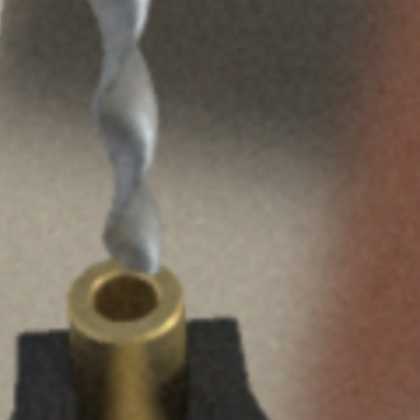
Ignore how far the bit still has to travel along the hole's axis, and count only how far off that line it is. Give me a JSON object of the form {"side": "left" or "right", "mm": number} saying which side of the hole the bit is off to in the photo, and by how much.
{"side": "right", "mm": 1.0}
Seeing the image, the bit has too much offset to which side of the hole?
The right
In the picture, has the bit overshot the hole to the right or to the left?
It has overshot to the right.
